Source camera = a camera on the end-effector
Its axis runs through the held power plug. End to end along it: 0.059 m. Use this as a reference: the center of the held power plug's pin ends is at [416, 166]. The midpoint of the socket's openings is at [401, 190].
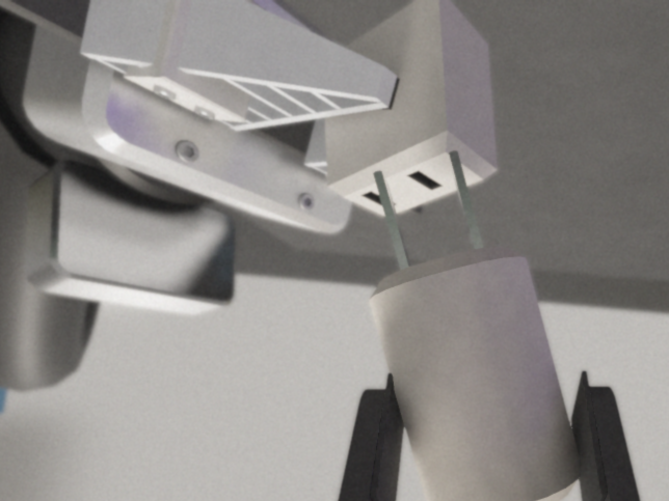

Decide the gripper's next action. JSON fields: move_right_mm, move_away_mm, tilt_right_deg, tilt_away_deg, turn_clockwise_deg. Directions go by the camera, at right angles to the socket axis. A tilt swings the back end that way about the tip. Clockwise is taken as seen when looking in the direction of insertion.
{"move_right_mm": -3.1, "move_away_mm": 19.8, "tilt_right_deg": -13, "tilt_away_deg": -8, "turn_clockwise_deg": -32}

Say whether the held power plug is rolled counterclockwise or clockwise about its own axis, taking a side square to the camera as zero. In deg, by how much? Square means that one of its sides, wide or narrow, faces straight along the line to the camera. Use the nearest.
0.6° counterclockwise

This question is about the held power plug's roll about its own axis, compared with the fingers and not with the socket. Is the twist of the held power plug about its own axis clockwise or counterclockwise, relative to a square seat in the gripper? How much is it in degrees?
1.7° clockwise

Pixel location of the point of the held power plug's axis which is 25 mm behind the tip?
[456, 310]

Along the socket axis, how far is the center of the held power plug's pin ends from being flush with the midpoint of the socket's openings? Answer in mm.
6 mm

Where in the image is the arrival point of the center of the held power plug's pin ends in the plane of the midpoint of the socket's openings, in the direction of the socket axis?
[415, 133]
